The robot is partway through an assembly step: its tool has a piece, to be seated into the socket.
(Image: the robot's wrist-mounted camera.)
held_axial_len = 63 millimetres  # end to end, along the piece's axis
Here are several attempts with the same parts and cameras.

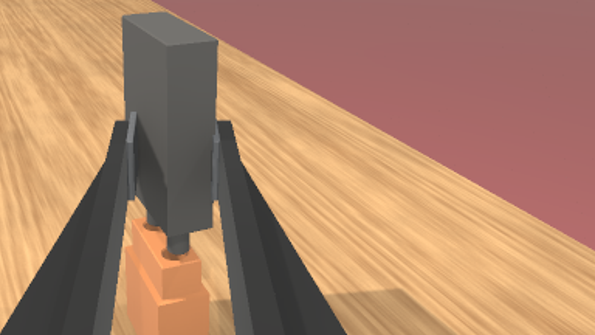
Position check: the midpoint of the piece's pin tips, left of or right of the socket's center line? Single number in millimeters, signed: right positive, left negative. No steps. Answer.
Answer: 0.8
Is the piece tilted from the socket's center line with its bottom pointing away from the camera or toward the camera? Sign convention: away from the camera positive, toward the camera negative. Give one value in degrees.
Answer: 0
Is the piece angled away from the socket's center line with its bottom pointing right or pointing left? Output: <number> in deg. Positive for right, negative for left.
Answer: 0
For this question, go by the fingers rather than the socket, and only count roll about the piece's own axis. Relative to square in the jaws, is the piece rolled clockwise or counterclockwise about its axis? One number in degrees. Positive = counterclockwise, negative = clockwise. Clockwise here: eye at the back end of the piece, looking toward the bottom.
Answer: 22
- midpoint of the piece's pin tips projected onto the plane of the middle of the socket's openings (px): (167, 241)
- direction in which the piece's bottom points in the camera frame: [0.00, 0.91, 0.41]

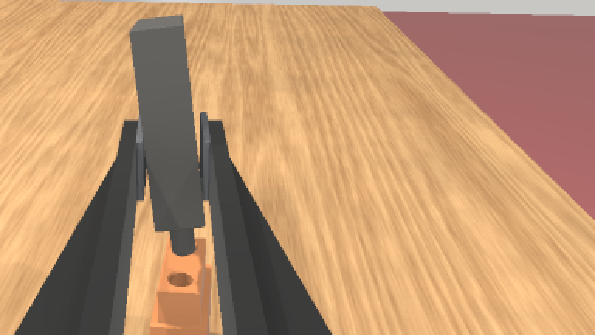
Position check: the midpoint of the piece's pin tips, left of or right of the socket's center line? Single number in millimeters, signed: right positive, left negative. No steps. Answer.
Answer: 0.1
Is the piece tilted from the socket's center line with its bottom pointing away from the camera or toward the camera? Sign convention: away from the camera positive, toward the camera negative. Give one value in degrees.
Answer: -8
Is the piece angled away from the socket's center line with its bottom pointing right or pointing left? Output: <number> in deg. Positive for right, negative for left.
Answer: 7
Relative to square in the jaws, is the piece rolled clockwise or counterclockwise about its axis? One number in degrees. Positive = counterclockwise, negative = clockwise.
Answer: 0
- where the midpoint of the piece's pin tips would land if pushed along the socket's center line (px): (183, 262)
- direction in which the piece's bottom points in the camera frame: [0.11, 0.96, 0.26]

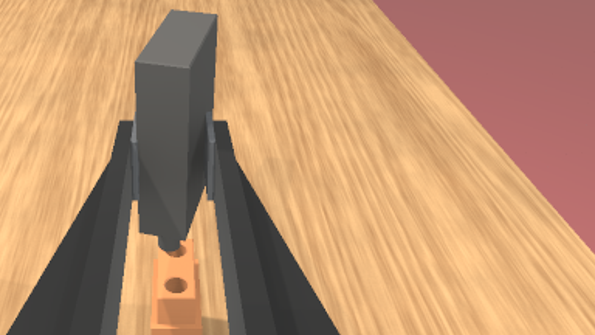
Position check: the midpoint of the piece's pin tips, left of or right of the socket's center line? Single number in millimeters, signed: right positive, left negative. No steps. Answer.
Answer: 0.0
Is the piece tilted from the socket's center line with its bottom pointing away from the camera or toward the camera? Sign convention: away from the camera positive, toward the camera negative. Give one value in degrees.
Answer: 3
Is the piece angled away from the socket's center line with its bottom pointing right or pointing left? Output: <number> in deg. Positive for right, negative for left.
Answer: -1
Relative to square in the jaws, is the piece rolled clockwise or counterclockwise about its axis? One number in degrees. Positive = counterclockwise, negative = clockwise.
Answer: -14
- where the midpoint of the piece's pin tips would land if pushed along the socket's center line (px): (176, 274)
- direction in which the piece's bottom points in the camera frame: [-0.01, 0.84, 0.55]

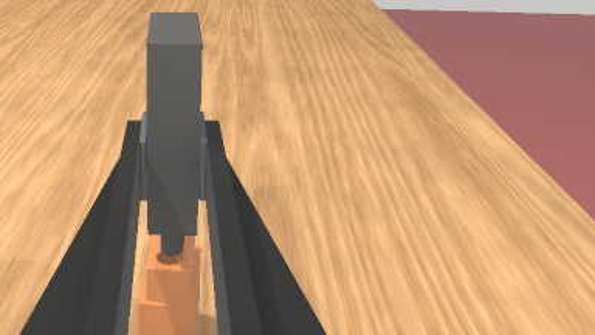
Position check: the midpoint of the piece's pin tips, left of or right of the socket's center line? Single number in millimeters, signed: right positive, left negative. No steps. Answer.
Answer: -0.1
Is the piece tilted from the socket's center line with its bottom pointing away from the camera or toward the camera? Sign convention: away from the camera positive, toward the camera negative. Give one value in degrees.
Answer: 0
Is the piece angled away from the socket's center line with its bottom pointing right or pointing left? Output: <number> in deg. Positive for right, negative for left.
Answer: 0
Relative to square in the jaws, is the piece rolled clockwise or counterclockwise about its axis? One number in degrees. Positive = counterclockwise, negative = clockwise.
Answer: 0
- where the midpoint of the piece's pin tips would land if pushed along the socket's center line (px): (172, 241)
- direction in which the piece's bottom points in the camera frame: [-0.01, 0.92, 0.40]

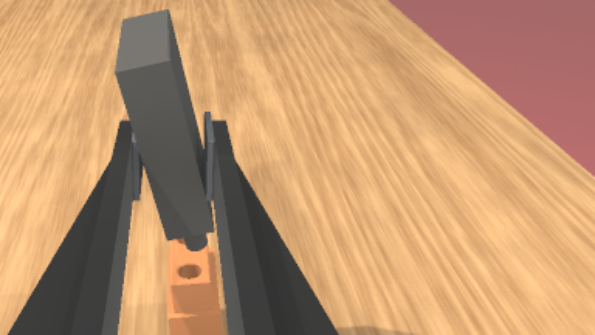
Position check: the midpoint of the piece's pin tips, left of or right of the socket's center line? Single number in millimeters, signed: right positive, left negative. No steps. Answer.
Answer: 3.0
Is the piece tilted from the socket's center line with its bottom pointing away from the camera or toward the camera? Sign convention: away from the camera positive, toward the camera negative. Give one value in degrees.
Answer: 4
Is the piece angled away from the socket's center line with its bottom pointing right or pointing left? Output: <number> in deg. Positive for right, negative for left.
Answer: 7
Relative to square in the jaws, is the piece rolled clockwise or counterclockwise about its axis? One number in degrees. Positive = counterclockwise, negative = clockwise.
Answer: 1
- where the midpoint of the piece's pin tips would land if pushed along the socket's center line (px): (199, 257)
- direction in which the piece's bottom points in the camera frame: [0.23, 0.83, 0.52]

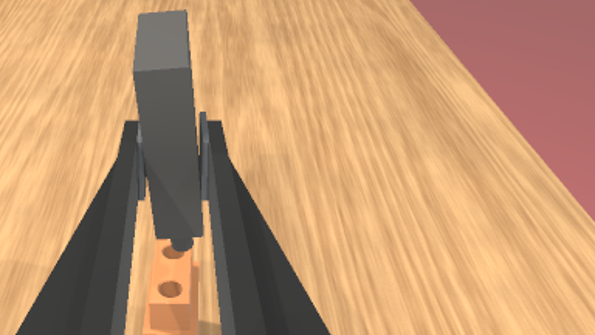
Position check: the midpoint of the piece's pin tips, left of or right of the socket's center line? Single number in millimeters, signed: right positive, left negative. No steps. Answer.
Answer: 3.2
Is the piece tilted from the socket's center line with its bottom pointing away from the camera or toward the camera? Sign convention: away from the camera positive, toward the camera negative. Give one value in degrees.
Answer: 3
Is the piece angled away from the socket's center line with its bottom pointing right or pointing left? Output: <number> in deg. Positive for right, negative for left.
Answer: 4
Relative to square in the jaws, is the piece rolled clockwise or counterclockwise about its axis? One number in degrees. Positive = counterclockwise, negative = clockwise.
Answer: 0
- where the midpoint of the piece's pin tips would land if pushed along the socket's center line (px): (182, 257)
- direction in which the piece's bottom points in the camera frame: [0.09, 0.82, 0.56]

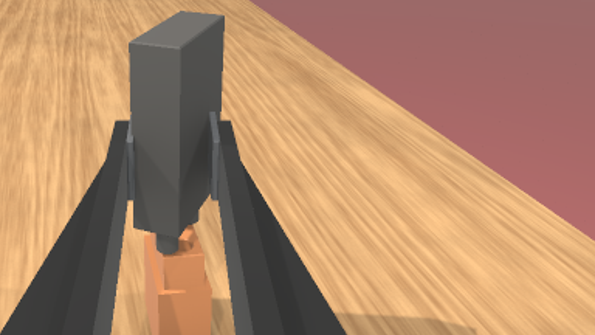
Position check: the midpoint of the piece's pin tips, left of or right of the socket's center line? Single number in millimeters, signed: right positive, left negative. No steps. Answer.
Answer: 0.8
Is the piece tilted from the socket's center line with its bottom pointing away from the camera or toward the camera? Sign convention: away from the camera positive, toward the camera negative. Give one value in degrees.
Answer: 1
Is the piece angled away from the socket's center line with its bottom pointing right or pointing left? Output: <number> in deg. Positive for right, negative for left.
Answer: 0
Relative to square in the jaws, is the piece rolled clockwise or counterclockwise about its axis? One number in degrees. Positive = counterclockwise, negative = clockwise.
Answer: -22
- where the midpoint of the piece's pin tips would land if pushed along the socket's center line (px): (178, 238)
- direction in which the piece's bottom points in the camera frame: [0.00, 0.90, 0.43]

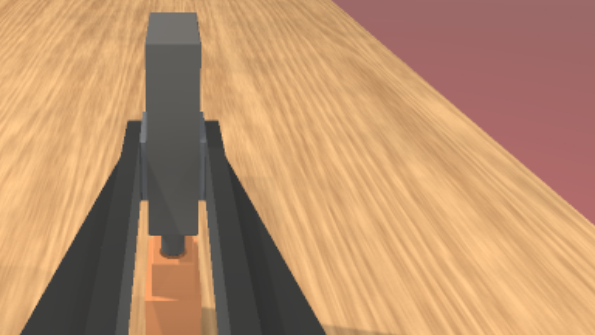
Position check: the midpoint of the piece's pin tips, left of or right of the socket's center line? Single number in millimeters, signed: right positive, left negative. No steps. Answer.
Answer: 0.0
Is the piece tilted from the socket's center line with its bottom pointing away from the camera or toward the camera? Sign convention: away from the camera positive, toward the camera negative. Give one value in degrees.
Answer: 0
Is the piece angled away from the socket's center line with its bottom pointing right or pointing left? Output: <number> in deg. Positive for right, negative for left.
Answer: 0
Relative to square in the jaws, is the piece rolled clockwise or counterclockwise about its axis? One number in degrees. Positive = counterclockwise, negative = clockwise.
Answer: 0
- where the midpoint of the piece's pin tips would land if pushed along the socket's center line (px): (173, 235)
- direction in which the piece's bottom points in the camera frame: [0.00, 0.91, 0.41]
